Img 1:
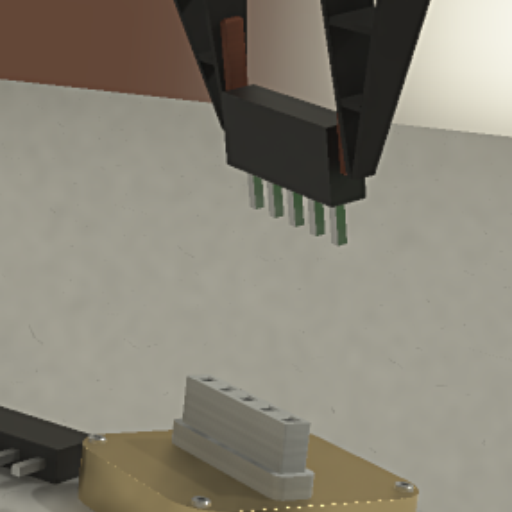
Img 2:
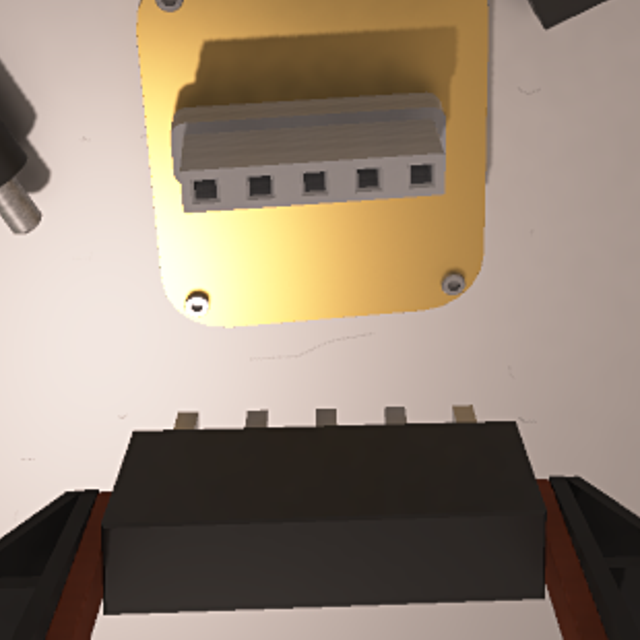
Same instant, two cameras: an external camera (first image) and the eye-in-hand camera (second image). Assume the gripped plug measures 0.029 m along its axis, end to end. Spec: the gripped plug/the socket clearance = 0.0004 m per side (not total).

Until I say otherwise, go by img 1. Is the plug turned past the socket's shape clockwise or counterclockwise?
clockwise
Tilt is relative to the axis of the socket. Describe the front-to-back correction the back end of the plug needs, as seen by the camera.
Leaning away from the camera
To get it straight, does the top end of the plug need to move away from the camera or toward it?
Away
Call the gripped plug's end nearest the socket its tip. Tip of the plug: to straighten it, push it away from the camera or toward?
Toward
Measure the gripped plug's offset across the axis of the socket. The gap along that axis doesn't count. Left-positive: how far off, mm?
-7.0 mm
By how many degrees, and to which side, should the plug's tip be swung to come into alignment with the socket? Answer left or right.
9 degrees, left
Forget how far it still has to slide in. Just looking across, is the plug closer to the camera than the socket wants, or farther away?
farther away
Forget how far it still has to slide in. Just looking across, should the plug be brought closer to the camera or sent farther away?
closer
